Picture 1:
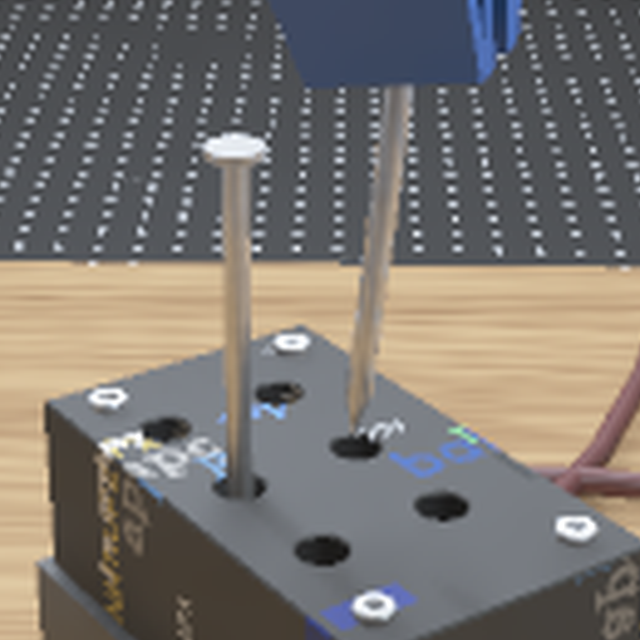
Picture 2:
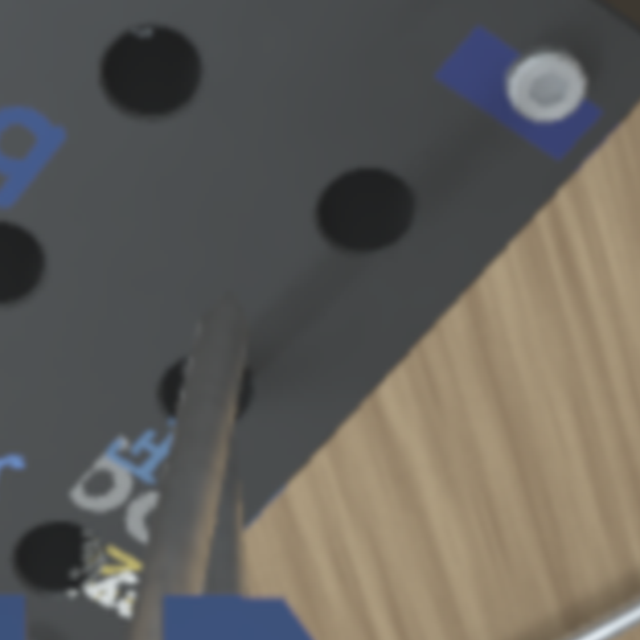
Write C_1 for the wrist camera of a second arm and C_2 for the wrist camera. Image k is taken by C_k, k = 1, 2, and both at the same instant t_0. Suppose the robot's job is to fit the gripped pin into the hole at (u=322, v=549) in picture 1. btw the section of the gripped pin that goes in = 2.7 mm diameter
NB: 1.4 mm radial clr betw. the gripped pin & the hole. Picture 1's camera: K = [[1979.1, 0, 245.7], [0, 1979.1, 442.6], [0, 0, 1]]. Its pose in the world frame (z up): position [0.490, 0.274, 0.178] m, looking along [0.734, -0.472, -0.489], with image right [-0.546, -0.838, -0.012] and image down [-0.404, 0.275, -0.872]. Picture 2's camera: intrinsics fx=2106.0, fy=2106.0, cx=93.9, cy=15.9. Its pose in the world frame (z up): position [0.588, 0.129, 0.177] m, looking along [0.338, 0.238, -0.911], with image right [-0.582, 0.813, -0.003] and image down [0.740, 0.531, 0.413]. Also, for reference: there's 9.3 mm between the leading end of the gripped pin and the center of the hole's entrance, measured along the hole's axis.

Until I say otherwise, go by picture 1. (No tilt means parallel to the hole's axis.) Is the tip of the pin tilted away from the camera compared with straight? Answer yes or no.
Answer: no

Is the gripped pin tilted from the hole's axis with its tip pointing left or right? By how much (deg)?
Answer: Left, 6 degrees

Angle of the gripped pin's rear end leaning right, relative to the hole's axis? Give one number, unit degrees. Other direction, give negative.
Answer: 6

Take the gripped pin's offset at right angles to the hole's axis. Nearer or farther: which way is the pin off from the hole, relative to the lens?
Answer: Farther

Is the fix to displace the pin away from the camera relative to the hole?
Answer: No
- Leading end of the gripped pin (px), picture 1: (353, 431)
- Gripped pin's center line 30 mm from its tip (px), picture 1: (392, 141)
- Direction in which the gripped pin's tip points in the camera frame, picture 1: [-0.10, 0.92, 0.38]
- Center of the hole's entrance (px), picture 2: (367, 212)
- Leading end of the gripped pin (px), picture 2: (230, 293)
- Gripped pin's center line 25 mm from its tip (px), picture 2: (172, 574)
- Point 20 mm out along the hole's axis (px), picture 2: (414, 418)
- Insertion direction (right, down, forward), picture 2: [0.00, -0.41, 0.91]
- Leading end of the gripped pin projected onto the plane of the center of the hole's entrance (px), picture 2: (221, 206)
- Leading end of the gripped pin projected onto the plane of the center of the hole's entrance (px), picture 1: (352, 509)

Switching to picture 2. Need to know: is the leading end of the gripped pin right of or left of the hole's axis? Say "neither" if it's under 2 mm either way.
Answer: Left

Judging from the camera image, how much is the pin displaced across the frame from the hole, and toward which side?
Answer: 8.1 mm toward the left
